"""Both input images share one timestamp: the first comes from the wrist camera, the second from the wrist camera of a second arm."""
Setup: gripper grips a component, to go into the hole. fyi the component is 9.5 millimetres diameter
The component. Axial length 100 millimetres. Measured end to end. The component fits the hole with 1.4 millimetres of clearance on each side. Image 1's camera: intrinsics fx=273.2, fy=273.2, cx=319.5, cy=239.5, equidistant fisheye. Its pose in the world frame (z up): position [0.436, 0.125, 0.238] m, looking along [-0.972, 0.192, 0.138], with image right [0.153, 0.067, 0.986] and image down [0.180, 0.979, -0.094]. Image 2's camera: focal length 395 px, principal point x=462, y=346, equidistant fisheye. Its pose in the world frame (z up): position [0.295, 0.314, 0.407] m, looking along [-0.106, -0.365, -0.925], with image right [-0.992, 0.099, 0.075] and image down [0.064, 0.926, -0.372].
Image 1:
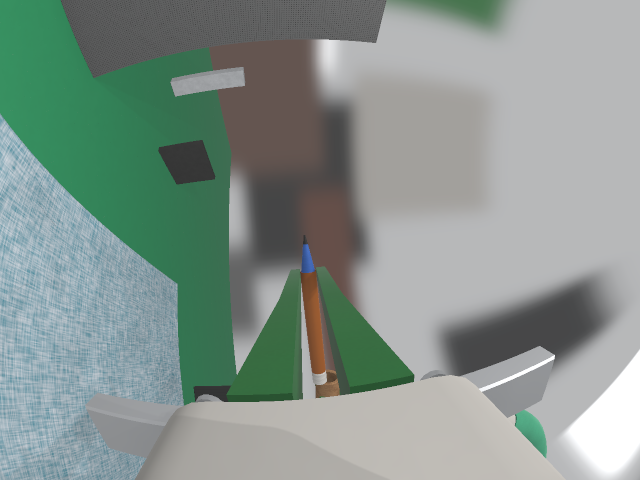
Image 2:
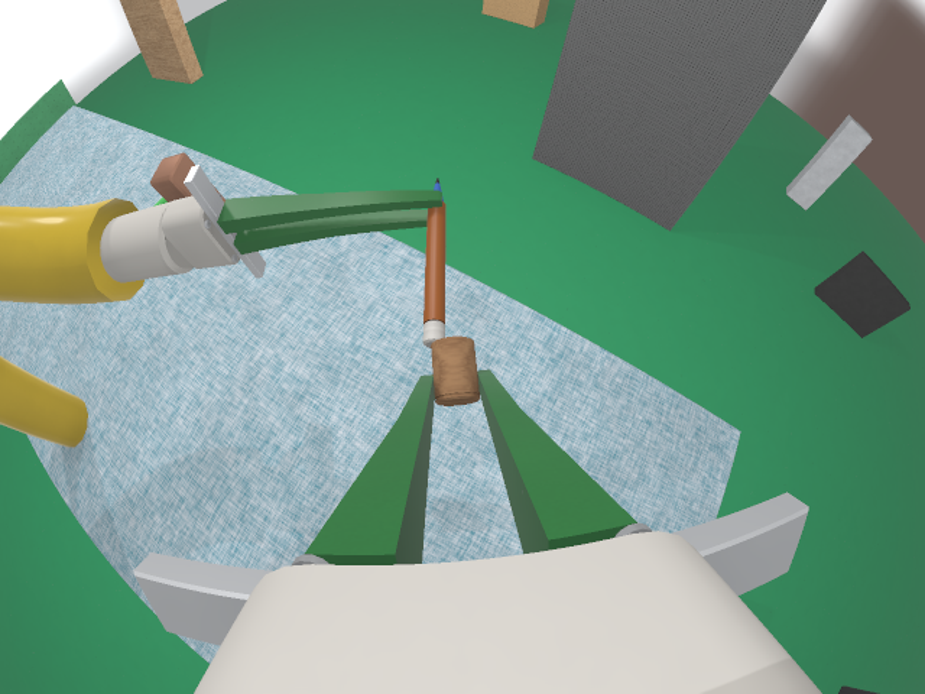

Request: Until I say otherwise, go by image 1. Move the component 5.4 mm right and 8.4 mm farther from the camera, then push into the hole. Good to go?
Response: No. Tilt the component's rear end 5° right and 4° closer to the camera, pivoting on its leading end. Then make that move, and push it straight in.
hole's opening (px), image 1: x=327, y=376
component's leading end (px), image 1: x=320, y=382
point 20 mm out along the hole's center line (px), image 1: x=328, y=354
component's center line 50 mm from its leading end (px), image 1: x=312, y=316
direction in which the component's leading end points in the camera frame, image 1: [0.09, 0.99, 0.11]
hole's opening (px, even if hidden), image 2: x=452, y=343
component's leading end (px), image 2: x=434, y=345
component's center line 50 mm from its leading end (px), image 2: x=435, y=249
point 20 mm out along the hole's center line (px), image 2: x=448, y=298
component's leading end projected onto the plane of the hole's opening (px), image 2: x=434, y=349
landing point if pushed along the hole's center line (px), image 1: x=320, y=383
